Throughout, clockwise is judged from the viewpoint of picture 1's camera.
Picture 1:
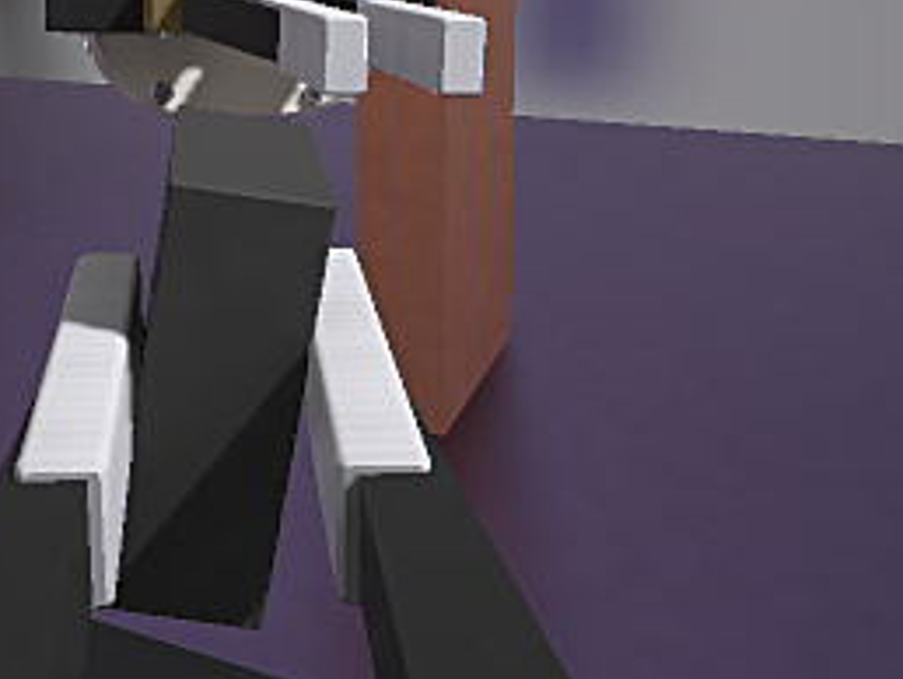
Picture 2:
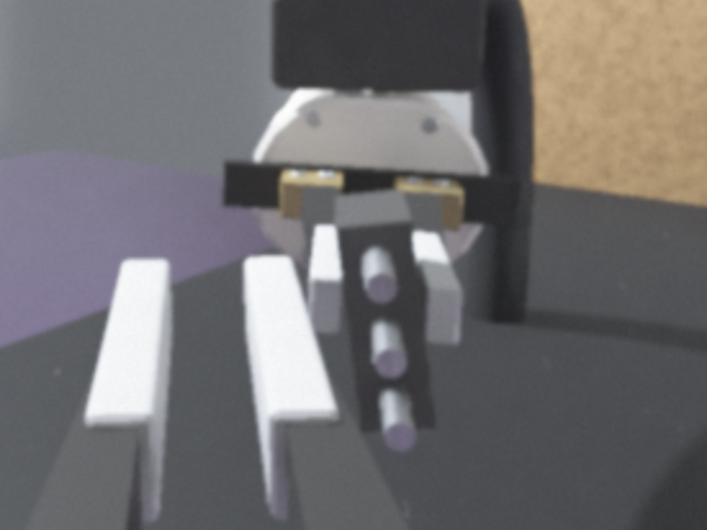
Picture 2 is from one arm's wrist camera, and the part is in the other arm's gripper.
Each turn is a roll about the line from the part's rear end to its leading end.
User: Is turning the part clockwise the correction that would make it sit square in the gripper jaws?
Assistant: no
